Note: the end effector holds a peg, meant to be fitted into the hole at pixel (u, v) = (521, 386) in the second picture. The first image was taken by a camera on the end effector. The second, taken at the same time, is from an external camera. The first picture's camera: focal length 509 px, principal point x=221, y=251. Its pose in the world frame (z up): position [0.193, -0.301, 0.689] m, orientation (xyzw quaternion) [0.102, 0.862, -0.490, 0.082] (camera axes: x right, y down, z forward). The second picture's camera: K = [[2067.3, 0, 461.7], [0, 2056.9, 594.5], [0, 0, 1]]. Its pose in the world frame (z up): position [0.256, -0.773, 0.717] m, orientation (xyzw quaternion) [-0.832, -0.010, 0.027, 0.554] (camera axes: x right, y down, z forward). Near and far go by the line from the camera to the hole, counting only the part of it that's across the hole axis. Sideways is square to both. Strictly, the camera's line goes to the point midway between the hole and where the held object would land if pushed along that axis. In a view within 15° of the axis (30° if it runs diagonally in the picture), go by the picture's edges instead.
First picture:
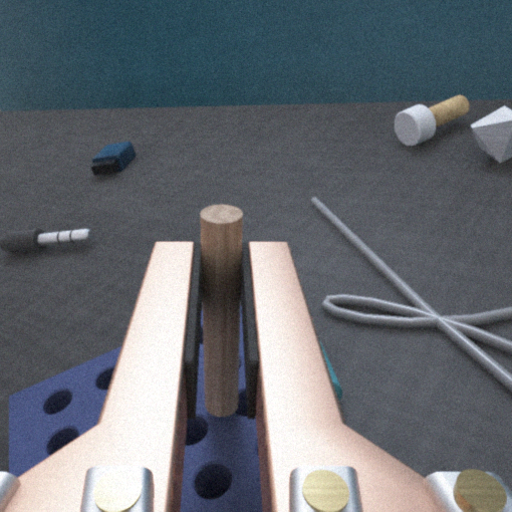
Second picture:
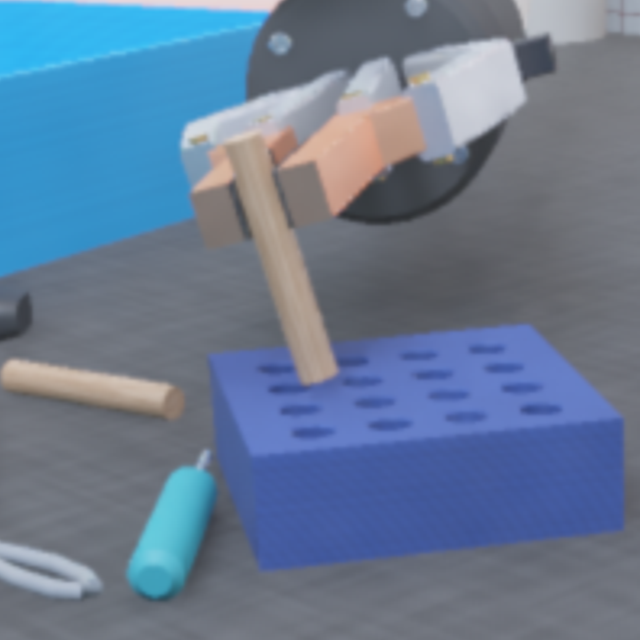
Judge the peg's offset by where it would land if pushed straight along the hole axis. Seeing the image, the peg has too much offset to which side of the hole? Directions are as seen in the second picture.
The left

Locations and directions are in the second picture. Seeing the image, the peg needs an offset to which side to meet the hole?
The right

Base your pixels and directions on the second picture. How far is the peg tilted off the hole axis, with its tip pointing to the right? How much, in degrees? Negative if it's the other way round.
14

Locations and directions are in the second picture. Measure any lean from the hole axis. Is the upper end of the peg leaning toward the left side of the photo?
Yes

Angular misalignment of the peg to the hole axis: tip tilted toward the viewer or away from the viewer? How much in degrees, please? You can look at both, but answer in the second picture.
2 deg toward

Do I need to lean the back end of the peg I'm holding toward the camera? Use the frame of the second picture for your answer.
Yes.

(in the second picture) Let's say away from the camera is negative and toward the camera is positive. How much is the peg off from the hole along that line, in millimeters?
-5.9 mm

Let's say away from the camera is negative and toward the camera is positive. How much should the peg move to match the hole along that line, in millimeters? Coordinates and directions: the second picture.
+5.9 mm

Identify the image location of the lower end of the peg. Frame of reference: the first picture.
x=221, y=403

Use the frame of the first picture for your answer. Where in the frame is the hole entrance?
x=62, y=440

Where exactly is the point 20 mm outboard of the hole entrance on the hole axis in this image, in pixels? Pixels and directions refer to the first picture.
x=25, y=382

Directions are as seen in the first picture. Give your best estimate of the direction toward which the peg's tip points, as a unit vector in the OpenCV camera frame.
[0.00, 0.86, 0.51]

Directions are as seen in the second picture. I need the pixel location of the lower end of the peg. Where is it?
x=319, y=376

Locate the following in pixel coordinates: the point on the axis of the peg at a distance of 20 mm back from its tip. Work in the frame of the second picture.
x=288, y=280

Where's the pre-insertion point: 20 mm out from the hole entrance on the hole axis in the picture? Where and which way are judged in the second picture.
x=519, y=286

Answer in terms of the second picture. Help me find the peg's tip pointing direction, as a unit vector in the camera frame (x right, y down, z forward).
[0.27, 0.90, 0.35]

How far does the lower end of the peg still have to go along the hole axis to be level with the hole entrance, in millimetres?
2.0 mm

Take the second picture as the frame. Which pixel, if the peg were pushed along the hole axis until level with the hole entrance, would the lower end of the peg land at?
x=319, y=386

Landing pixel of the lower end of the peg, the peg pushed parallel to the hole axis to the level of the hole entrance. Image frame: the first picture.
x=223, y=409
